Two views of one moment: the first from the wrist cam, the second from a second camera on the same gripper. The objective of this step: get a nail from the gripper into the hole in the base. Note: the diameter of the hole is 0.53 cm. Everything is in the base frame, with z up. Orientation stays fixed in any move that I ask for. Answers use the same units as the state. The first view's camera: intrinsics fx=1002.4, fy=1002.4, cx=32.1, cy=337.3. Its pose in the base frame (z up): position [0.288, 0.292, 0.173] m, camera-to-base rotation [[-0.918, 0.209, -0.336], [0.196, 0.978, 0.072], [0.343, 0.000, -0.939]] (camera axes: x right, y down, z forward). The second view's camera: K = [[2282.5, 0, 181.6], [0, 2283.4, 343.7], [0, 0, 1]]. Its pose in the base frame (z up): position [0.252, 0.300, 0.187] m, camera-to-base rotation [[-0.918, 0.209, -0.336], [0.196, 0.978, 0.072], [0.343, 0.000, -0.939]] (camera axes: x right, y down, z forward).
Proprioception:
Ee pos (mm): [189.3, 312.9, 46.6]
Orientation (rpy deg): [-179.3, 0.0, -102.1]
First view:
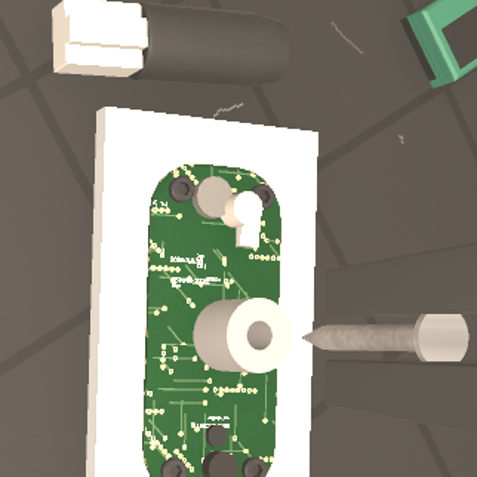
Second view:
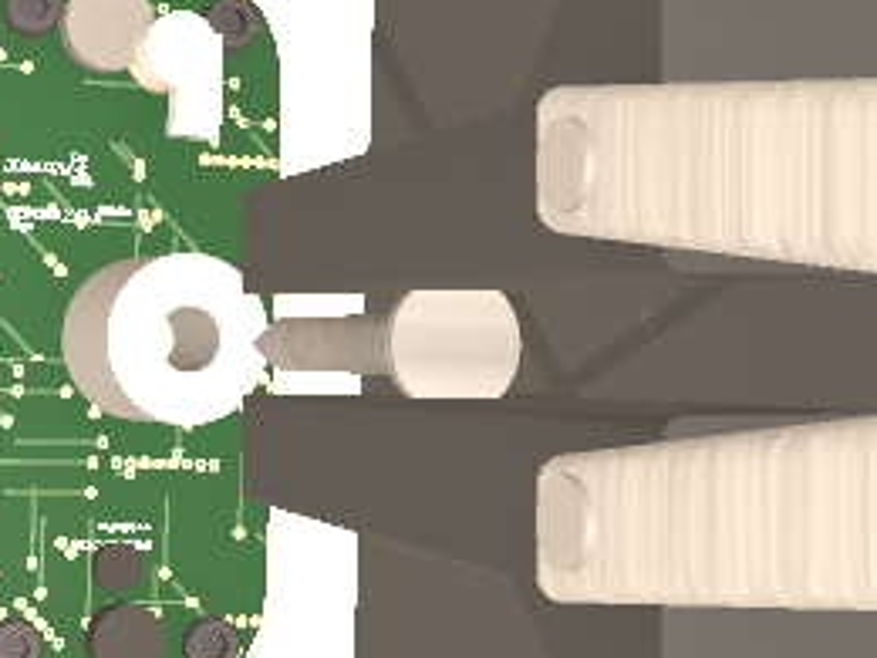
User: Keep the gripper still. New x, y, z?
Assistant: [189.3, 312.9, 46.6]
